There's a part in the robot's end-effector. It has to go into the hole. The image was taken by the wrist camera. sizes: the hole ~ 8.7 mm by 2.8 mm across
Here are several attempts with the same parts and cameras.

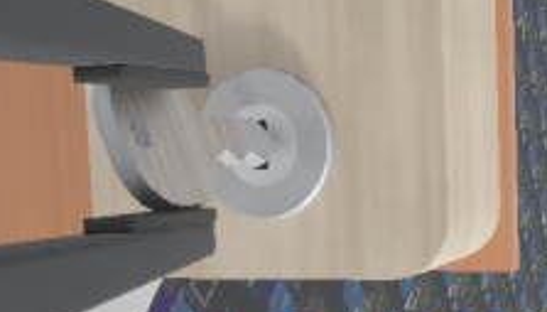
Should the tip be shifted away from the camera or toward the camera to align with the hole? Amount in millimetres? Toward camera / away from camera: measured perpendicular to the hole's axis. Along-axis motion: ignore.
Away, 2.0 mm
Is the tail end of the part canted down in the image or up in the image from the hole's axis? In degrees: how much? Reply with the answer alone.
Up, 1°
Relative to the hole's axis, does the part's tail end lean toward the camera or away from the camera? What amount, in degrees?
Away, 2°
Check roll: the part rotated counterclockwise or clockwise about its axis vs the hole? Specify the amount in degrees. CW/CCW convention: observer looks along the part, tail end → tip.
Counterclockwise, 22°
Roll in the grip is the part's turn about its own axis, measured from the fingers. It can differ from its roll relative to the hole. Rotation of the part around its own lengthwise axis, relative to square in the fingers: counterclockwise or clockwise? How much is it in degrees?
Counterclockwise, 22°
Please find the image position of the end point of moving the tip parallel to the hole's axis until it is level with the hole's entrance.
[271, 143]

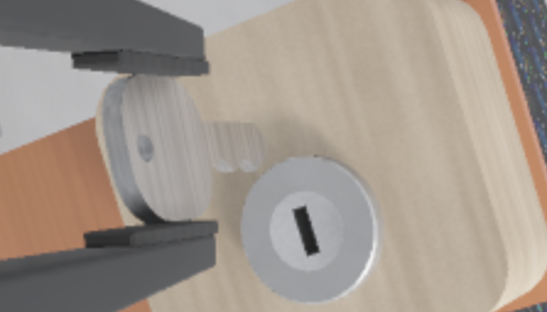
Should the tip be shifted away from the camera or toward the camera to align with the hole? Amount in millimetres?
Toward, 4.7 mm
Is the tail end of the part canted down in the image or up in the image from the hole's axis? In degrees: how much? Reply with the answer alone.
0°
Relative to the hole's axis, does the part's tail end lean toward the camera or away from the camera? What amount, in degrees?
0°
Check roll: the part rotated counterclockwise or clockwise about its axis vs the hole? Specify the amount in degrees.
Clockwise, 7°
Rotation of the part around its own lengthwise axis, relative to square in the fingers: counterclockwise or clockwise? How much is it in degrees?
Counterclockwise, 10°
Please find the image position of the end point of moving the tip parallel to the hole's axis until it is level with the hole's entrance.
[272, 147]

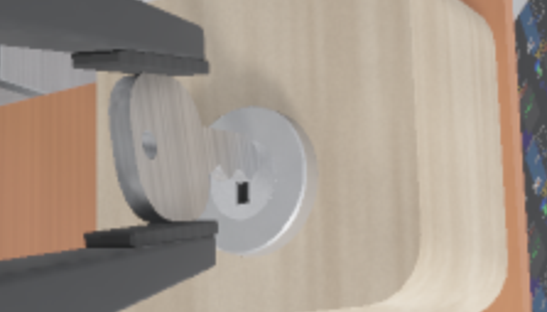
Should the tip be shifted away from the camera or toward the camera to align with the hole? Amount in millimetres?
Away, 1.9 mm
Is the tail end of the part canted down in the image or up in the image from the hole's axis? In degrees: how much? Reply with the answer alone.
Down, 5°
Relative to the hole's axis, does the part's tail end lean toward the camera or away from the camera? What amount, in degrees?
Toward, 15°
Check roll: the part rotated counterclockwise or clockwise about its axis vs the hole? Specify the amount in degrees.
Counterclockwise, 2°
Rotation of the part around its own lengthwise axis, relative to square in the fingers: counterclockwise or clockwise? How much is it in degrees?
Counterclockwise, 7°
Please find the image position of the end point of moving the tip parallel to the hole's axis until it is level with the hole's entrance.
[256, 161]

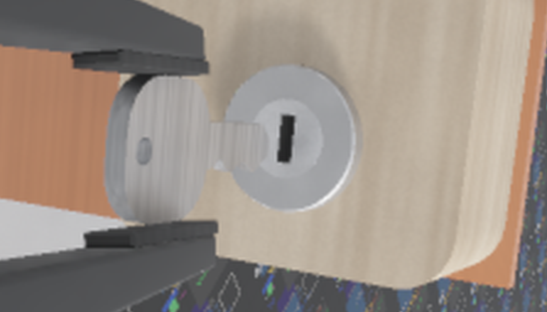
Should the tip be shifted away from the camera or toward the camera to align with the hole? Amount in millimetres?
Toward, 0.5 mm
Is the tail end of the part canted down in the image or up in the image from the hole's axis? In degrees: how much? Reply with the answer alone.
0°
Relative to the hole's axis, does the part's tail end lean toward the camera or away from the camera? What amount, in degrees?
Away, 1°
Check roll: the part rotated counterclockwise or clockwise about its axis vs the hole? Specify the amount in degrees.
0°
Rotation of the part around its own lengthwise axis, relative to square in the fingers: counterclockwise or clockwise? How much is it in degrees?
Clockwise, 9°
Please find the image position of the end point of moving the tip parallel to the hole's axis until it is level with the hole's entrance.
[283, 146]
